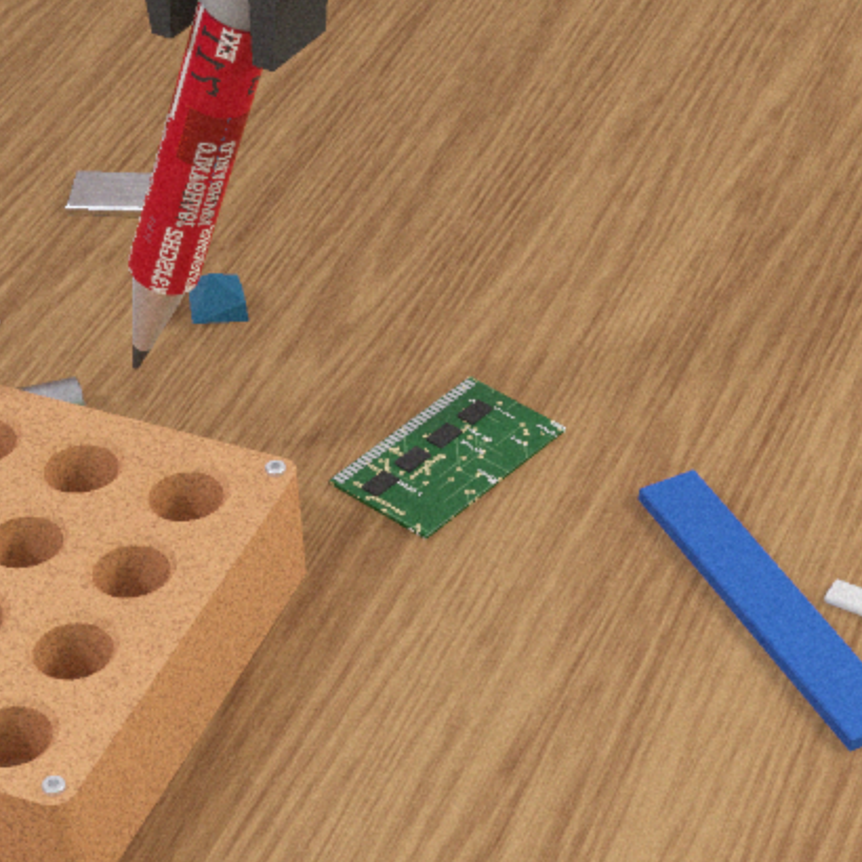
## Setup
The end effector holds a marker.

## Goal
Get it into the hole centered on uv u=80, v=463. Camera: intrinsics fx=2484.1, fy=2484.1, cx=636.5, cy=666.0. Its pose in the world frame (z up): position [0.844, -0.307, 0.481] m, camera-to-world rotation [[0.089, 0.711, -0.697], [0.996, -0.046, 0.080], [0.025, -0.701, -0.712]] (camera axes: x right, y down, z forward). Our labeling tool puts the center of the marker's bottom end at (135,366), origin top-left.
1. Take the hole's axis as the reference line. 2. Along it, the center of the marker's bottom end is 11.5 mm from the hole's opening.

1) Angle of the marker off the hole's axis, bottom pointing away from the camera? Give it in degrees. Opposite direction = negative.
11
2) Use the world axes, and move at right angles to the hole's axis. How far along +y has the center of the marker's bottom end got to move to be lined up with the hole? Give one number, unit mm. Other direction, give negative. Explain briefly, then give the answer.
Move right ≈ -18.7 mm, along [-0.16, 0.99, 0.00]
Move farther from the camera ≈ -23.9 mm, along [-0.99, -0.16, 0.00]
y: -18.7 × 0.99 + -23.9 × -0.16 = -14.7 mm
Final answer: -14.7
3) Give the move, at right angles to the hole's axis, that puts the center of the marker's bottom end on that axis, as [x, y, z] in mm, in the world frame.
[26.5, -14.7, 0.0]
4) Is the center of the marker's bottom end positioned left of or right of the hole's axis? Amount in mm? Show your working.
Bottom at (135,366), hole at (80,463)
Gap along the axis ≈ 11.5 mm
Pushed straight in, it lands at (140,399)
Its miss has a component of 69.7 px right
Scale that way ≈ 3.72 px/mm
Offset = 69.7 / 3.72 = 18.7 mm
Final answer: Right, 18.7 mm
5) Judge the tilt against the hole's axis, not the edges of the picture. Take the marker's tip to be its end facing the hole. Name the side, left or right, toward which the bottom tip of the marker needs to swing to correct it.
right
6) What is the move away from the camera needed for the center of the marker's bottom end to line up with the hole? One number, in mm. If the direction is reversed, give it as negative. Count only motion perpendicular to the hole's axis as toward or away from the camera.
-23.9
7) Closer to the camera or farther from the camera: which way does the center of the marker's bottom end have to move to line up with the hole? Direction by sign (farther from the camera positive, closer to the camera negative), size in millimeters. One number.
-23.9
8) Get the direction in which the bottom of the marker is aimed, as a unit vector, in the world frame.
[-0.13, -0.31, -0.94]
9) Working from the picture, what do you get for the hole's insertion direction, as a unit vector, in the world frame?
[0.00, 0.00, -1.00]
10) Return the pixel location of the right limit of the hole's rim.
(118,458)
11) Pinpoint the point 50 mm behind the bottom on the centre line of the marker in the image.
(172,237)
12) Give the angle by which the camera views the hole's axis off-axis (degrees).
50°
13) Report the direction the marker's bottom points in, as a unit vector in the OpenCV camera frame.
[-0.34, 0.58, 0.74]
